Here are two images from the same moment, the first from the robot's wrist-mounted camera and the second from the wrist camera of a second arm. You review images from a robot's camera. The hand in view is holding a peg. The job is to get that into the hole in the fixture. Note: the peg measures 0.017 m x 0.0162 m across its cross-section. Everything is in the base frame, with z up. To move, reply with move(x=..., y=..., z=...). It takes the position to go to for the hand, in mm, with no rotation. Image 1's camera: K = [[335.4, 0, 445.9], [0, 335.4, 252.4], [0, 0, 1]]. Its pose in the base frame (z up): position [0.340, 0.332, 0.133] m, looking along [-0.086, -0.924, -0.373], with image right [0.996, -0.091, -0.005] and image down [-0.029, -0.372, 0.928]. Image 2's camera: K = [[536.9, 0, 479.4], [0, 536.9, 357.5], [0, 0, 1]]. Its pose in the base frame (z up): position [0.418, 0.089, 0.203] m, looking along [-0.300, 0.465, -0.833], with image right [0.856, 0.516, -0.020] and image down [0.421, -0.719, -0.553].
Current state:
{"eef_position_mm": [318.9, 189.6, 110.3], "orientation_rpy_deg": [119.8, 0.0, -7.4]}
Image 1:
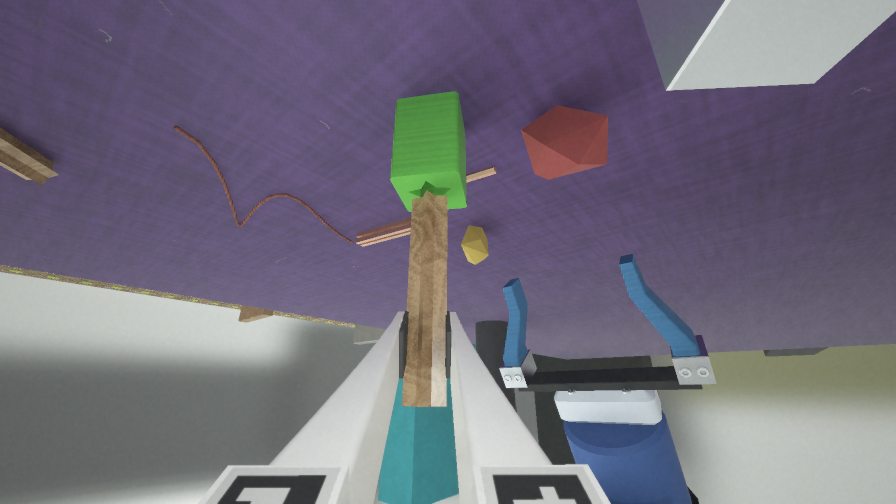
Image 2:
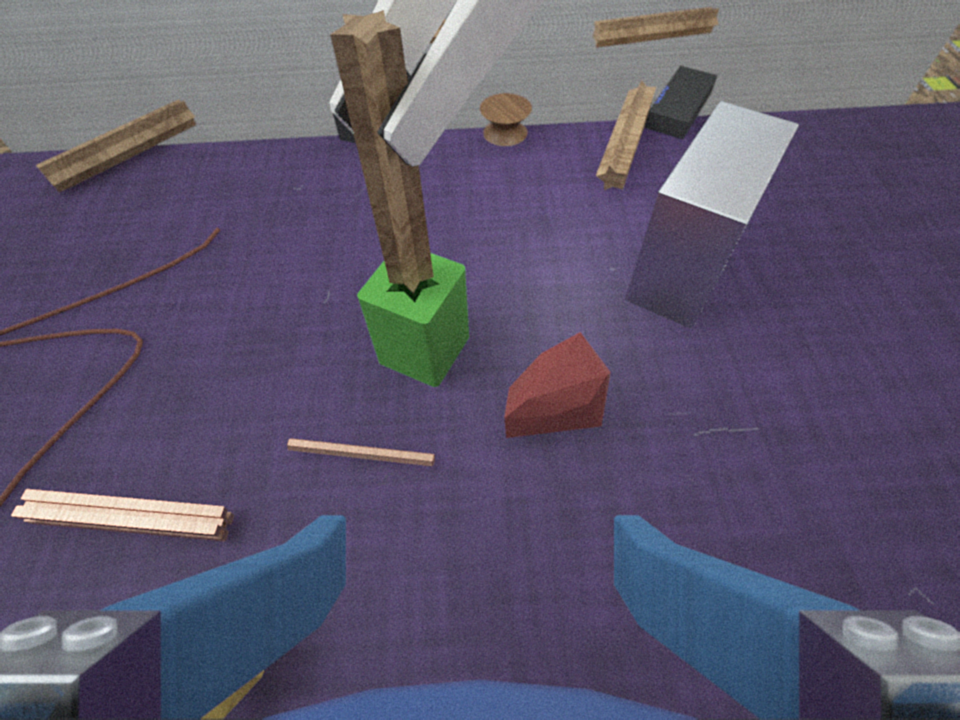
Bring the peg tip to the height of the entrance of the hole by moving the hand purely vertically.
move(x=318.9, y=189.6, z=106.6)
